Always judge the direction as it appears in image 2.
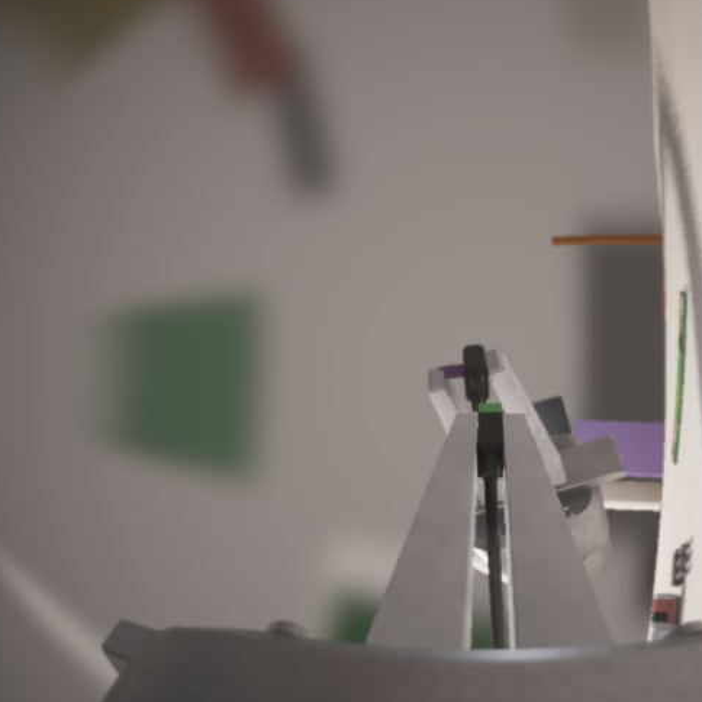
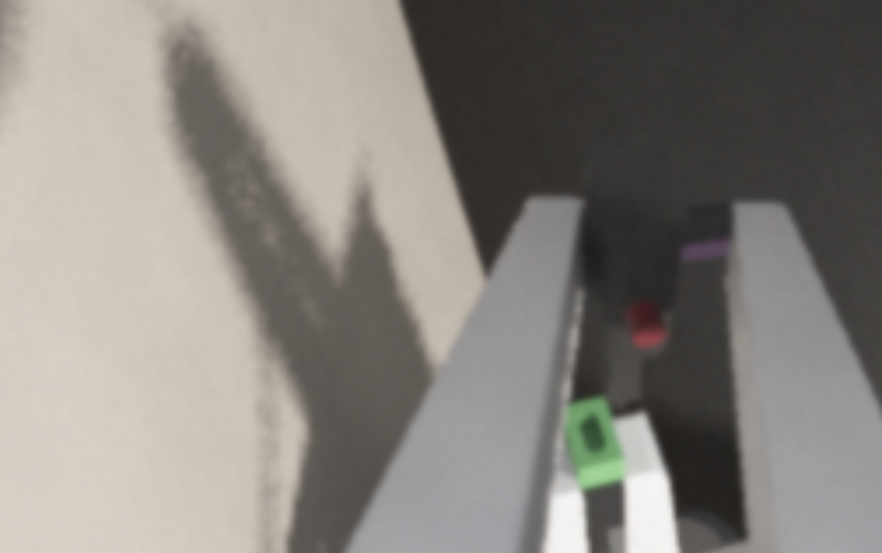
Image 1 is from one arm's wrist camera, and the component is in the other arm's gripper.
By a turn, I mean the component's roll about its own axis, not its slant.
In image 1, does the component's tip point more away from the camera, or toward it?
Toward
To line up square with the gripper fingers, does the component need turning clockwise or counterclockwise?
Clockwise
